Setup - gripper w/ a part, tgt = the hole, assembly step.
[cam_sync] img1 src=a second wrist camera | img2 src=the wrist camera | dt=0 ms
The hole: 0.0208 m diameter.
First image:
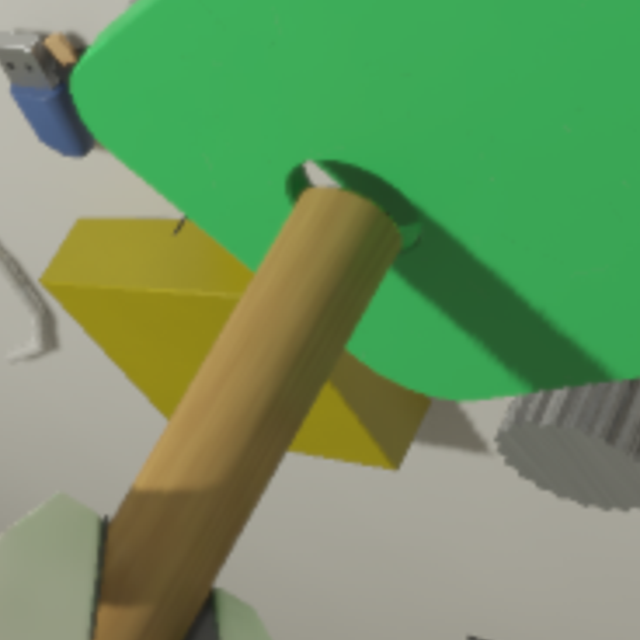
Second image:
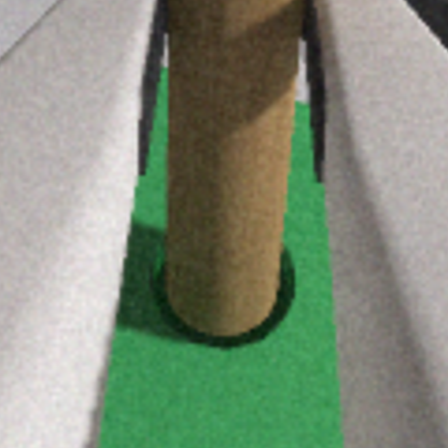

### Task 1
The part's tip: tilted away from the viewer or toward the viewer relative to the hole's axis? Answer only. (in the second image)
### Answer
Toward
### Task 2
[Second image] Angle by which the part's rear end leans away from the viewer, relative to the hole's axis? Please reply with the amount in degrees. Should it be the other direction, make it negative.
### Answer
6
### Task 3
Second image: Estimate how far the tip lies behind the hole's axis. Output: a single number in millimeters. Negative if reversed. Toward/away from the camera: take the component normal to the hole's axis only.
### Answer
-2.8
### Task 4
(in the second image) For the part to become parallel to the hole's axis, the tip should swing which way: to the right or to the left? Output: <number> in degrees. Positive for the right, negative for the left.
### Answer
0
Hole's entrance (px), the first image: (352,210)
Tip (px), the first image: (353,216)
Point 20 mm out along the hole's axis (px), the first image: (294,317)
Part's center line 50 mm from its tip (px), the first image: (185,510)
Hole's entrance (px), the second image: (222,278)
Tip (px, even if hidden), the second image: (221,288)
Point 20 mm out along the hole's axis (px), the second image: (225,211)
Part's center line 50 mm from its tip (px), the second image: (232,64)
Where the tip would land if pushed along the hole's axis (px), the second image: (221,296)
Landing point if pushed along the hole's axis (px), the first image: (361,202)
